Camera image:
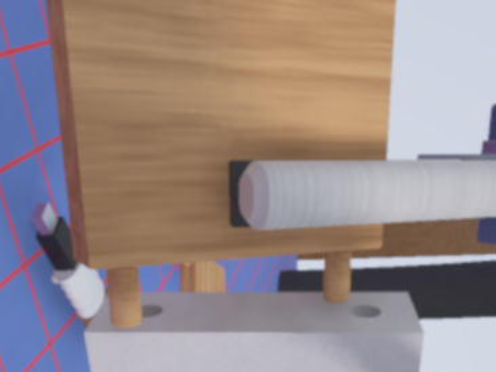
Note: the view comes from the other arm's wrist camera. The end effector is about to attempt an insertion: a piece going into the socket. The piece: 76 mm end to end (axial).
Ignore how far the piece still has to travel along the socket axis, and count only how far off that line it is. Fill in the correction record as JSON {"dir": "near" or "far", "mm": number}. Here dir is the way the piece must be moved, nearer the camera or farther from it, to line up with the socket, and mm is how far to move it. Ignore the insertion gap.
{"dir": "far", "mm": 6.1}

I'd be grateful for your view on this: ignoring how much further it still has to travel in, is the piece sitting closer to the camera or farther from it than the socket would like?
closer

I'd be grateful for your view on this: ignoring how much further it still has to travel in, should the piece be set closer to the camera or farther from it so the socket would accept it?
farther

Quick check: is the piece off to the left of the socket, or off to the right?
It's off to the left.

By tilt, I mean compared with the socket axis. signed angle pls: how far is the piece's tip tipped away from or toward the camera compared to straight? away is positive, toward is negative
-11°

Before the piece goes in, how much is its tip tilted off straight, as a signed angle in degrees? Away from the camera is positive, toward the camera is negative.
-11°
